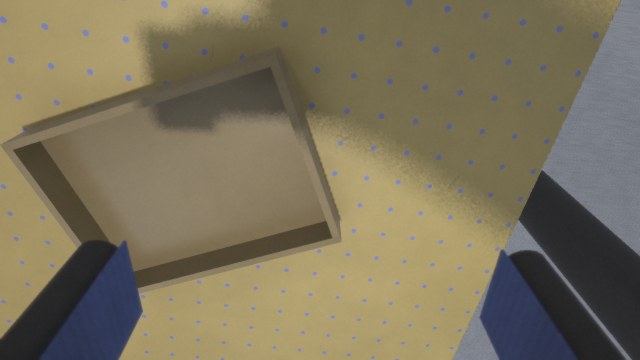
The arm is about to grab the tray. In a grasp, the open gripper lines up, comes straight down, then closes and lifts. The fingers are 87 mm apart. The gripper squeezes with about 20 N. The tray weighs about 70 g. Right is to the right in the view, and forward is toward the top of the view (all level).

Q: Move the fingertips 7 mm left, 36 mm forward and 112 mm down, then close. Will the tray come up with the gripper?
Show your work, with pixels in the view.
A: Open fingertips: [202, 44] and [395, 51]
Their height above the table: 10 mm
Way in: clear.
The fingers overlap it by 11 mm from their tips.
They only catch its edge, so the first finger pushes it aside.
Answer: No.

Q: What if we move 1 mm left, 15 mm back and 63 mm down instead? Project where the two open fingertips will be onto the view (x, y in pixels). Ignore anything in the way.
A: [204, 198] and [419, 204]
